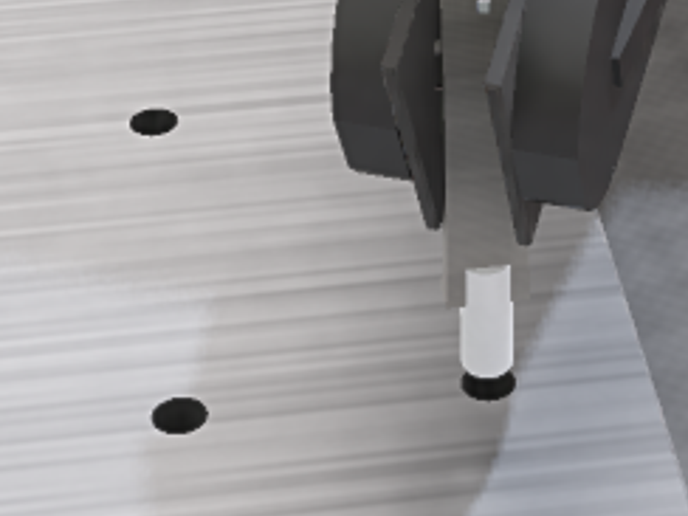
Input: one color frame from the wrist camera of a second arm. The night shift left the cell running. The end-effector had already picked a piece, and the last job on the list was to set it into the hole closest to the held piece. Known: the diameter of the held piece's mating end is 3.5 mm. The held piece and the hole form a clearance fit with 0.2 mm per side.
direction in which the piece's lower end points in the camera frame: [0.00, 0.67, 0.74]
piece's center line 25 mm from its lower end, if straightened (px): (483, 39)
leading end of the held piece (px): (487, 362)
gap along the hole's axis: 4.8 mm
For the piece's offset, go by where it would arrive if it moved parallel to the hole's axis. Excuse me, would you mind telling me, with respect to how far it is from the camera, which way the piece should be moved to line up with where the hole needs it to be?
Farther from the camera
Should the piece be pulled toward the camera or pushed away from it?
pushed
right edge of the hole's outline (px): (516, 382)
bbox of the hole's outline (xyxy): [460, 364, 516, 401]
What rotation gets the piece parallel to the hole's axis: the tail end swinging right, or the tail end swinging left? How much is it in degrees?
0°
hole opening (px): (488, 382)
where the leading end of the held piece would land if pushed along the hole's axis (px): (487, 414)
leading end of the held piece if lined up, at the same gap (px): (487, 330)
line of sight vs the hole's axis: 50°
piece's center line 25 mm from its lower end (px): (482, 38)
